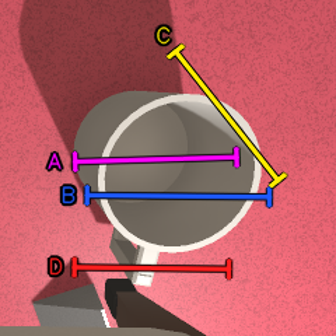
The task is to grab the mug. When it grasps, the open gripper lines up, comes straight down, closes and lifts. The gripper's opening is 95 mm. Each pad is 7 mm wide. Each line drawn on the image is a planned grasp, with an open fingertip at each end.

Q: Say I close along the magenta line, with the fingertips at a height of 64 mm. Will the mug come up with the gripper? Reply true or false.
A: true
